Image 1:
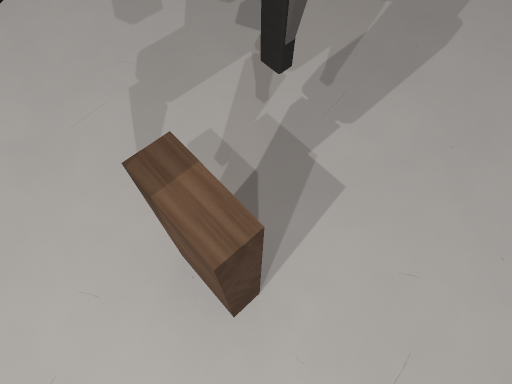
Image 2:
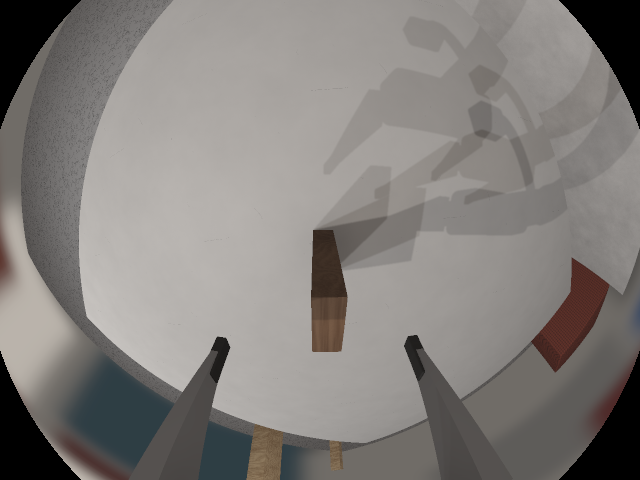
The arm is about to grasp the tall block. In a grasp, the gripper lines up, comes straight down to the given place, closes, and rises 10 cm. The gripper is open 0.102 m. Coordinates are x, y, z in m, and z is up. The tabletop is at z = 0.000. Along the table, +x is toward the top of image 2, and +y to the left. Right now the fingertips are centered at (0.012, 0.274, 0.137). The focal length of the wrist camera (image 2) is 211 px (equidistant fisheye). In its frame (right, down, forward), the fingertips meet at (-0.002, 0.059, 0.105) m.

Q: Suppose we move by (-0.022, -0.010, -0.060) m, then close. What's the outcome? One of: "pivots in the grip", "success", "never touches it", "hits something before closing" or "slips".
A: success

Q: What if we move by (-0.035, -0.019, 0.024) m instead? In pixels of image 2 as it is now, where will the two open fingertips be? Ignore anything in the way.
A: (264, 406) and (426, 394)

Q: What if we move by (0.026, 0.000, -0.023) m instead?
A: (230, 283) and (402, 282)

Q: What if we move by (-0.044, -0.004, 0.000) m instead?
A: (251, 380) and (393, 377)

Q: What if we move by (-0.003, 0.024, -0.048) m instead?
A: (221, 295) and (353, 298)
